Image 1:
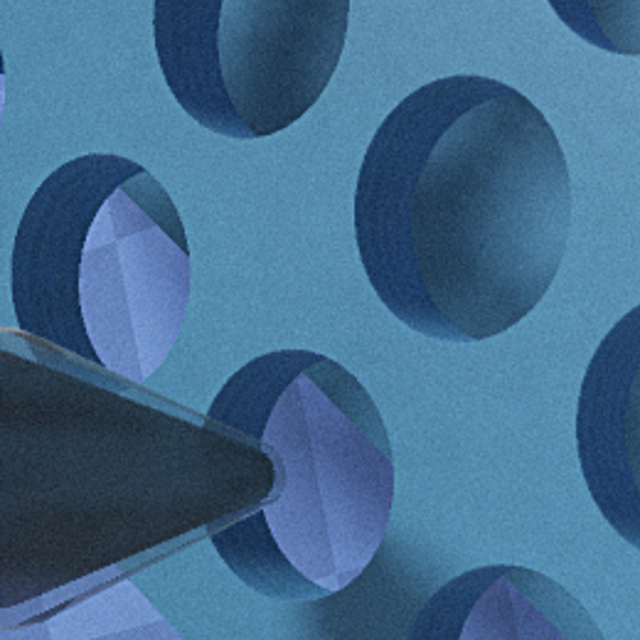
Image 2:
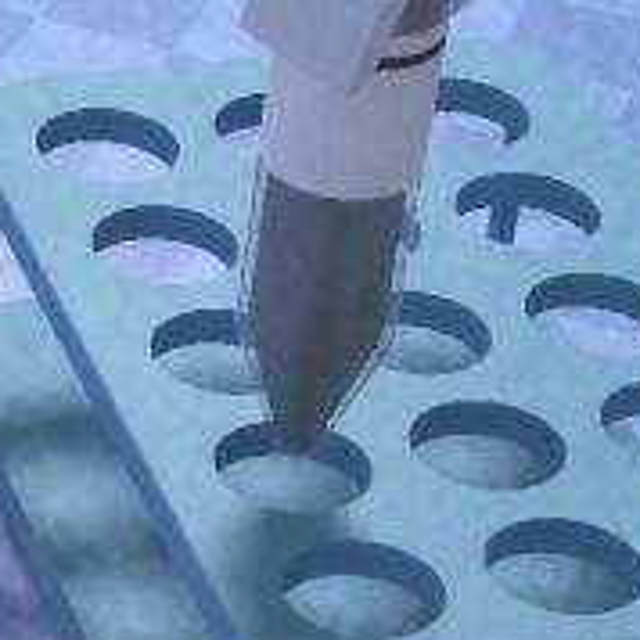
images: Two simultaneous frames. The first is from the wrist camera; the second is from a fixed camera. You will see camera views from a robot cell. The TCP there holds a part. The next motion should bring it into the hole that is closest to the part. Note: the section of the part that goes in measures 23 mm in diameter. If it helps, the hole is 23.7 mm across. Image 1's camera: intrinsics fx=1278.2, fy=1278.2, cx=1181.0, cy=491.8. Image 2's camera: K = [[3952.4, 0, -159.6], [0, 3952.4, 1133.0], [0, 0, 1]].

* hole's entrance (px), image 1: (292, 475)
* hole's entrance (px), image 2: (292, 465)
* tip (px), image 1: (261, 475)
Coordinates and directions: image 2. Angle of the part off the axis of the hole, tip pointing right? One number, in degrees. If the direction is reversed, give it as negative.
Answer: 0
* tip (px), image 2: (295, 448)
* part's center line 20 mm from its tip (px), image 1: (10, 478)
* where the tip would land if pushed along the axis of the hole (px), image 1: (291, 474)
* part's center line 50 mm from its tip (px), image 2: (343, 145)
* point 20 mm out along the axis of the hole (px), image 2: (311, 349)
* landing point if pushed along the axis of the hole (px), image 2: (292, 465)
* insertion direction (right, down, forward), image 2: [-0.05, 0.72, 0.70]
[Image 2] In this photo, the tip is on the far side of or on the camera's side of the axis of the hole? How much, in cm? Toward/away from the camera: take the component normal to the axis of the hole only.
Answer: far side, 0.01 cm
